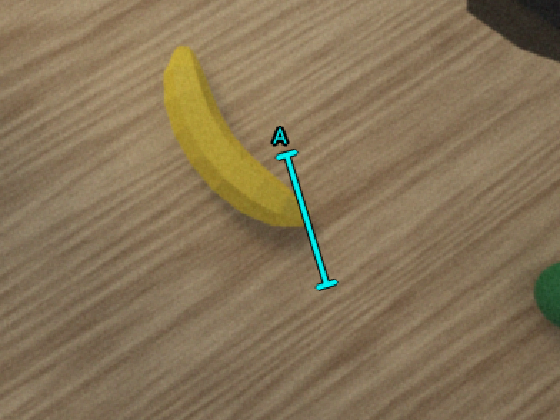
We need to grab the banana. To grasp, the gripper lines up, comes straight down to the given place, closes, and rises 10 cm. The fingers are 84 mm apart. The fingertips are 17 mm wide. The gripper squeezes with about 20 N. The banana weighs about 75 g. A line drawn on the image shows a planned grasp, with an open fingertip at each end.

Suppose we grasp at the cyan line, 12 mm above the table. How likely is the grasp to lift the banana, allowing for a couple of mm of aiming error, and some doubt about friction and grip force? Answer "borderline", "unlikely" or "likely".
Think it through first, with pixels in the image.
Open fingertips: (286, 154) and (326, 284)
Way in: clear.
The fingers overlap it by 10 mm from their tips.
They meet a corner or a slope.
That's too steep for friction to hold.
Answer: unlikely
